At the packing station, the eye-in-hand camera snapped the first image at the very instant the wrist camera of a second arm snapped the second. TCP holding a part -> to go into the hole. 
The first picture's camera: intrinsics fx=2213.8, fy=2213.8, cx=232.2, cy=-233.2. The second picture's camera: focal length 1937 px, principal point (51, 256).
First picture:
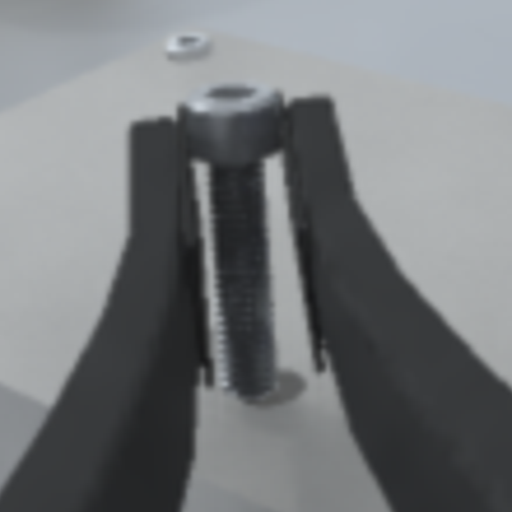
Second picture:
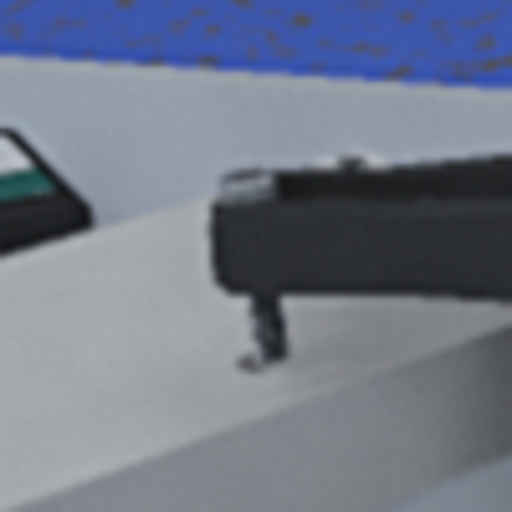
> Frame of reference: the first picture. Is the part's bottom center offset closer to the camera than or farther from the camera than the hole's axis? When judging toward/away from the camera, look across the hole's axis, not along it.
Closer

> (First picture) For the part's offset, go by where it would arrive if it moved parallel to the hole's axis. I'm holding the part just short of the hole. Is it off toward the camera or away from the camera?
It's off toward the camera.

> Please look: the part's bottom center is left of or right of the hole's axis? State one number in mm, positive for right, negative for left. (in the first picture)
-1.4

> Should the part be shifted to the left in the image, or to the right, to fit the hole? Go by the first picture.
It should be shifted to the right.

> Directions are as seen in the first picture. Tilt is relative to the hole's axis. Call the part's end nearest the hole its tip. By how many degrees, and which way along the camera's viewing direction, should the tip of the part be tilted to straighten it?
5° away from the camera
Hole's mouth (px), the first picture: (271, 387)
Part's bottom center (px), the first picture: (250, 388)
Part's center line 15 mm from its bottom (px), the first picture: (236, 174)
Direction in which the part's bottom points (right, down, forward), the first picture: [0.06, 0.99, 0.15]
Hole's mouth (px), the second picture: (257, 363)
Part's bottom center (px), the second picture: (272, 358)
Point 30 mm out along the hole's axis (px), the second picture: (241, 99)
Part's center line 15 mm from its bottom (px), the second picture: (253, 226)
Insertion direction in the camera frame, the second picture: [0.10, 0.92, 0.38]
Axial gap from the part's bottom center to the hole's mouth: 1.2 mm
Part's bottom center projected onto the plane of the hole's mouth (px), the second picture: (273, 368)
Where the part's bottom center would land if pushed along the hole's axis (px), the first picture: (252, 404)
